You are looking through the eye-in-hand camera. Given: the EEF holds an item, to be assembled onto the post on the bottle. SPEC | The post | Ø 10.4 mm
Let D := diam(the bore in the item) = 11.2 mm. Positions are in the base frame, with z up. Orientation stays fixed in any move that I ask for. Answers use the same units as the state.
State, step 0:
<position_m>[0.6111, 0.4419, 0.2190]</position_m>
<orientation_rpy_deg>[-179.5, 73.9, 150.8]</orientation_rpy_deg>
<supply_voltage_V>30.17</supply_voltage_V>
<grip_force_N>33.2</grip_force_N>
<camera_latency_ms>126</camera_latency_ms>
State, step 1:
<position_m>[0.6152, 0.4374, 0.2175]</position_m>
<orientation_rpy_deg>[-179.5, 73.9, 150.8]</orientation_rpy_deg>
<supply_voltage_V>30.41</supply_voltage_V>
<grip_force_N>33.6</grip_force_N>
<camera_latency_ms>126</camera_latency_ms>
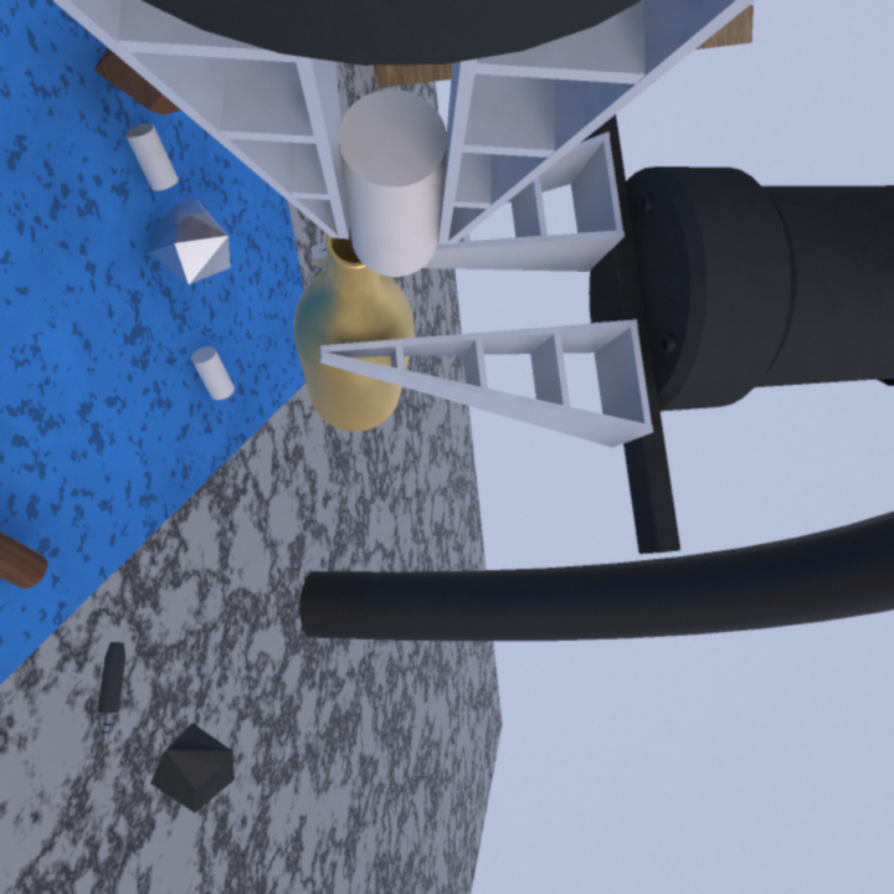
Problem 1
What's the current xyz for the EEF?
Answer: [0.6152, 0.4374, 0.2175]
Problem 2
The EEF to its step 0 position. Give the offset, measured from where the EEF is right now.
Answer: [-0.0041, 0.0045, 0.0015]
